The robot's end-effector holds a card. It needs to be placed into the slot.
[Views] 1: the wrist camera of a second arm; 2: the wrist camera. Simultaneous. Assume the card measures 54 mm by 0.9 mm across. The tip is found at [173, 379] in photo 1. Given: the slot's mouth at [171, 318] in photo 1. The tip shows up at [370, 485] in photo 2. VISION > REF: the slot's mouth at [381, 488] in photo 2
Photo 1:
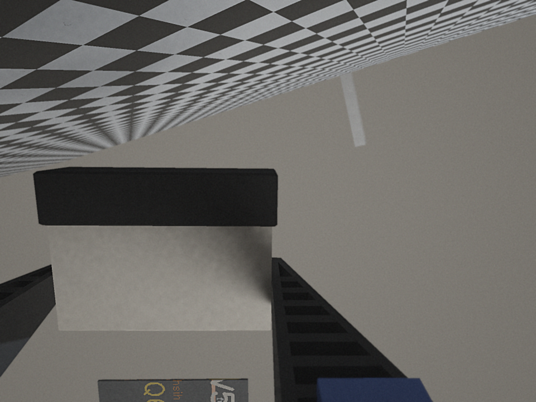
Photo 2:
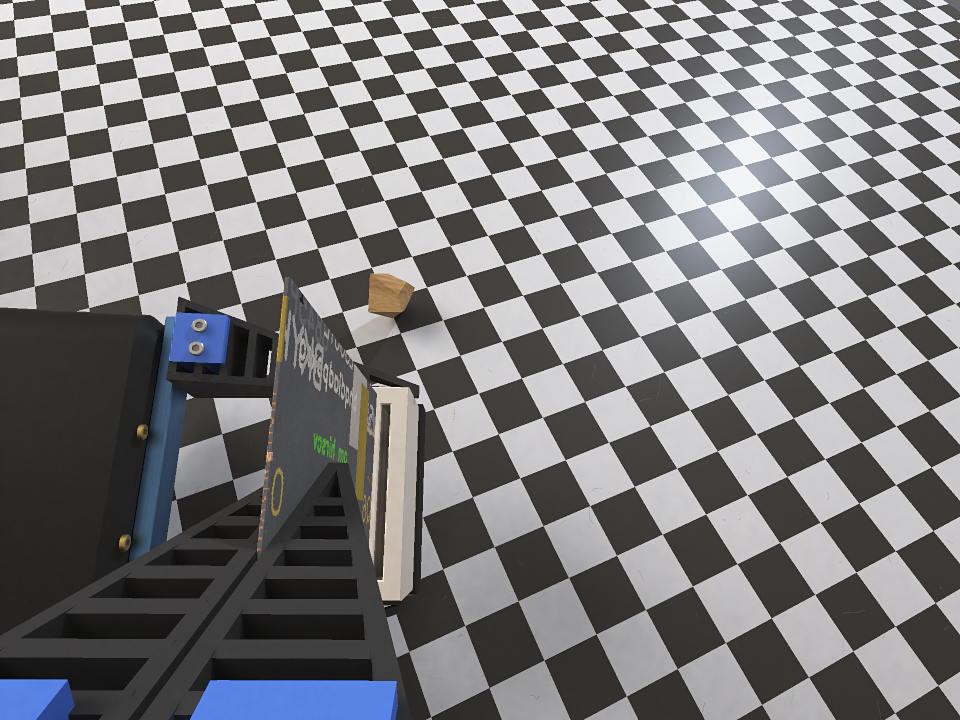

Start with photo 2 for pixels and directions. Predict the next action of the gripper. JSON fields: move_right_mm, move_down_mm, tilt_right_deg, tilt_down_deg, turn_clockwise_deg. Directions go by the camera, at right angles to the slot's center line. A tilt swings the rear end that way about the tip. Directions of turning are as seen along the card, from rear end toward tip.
{"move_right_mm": -0.4, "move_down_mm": -0.5, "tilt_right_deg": 0, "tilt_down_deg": 0, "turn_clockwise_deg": 0}

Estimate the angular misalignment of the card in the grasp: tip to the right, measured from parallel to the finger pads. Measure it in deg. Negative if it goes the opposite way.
0

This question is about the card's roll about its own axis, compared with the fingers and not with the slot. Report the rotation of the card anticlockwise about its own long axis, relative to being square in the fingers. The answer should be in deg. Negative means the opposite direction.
0

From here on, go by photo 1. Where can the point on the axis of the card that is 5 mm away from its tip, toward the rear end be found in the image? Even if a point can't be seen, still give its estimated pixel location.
[174, 391]

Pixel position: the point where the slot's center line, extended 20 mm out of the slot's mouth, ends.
[174, 370]

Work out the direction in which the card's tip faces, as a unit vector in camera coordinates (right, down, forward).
[0.01, -0.98, -0.17]

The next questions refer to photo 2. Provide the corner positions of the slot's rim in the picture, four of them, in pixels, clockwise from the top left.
[381, 404], [390, 404], [382, 580], [372, 580]

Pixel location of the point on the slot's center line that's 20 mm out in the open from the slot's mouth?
[371, 484]

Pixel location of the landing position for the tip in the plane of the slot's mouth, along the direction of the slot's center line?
[383, 490]

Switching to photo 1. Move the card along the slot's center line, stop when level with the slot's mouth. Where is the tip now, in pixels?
[170, 318]
